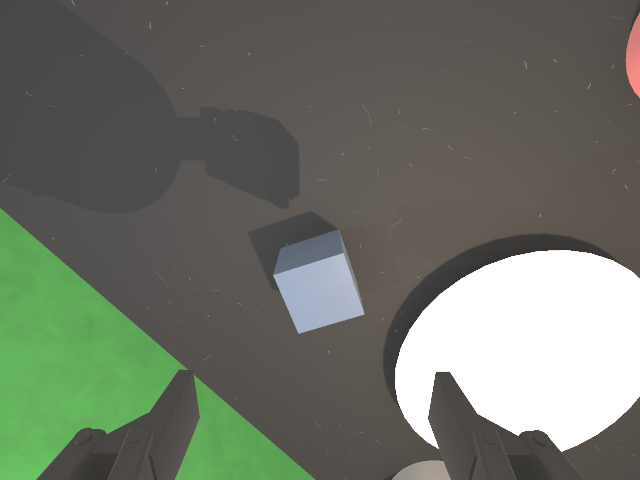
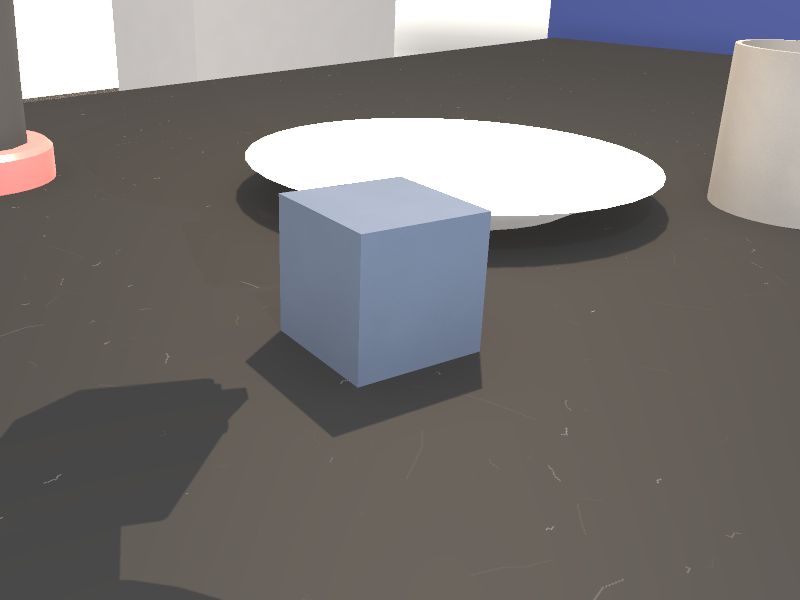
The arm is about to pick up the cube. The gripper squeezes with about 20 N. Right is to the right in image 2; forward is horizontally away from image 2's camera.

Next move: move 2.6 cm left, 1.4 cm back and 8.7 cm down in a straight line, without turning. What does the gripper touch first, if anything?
Nothing
